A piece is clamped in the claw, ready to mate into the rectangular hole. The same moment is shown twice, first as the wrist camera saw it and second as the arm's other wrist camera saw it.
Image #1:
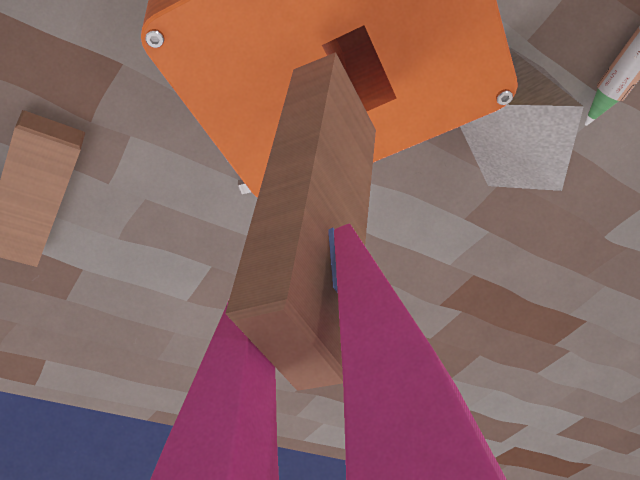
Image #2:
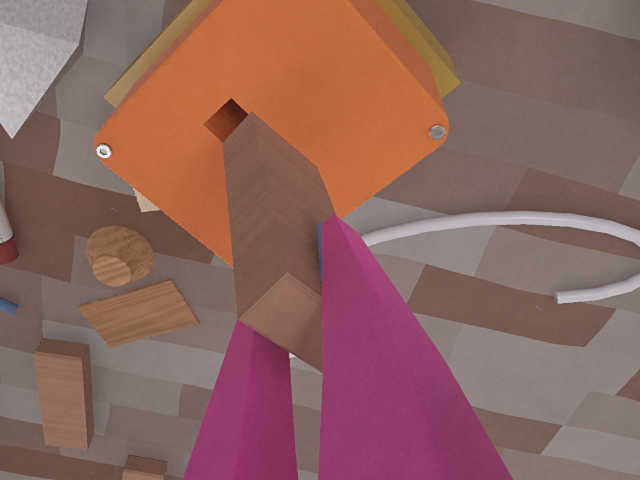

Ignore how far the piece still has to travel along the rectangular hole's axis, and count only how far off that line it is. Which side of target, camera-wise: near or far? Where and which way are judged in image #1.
Near.
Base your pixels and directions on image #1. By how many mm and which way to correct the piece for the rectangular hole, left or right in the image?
9 mm right
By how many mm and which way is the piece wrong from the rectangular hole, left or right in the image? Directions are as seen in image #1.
9 mm left
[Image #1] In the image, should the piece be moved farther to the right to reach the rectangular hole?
Yes
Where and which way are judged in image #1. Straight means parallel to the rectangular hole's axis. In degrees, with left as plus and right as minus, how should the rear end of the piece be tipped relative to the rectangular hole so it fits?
-12°
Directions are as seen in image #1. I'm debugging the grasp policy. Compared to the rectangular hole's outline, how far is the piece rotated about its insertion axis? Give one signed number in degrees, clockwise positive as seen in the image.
-2°
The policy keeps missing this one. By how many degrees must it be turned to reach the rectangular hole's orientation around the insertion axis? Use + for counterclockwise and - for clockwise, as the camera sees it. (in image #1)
-2°
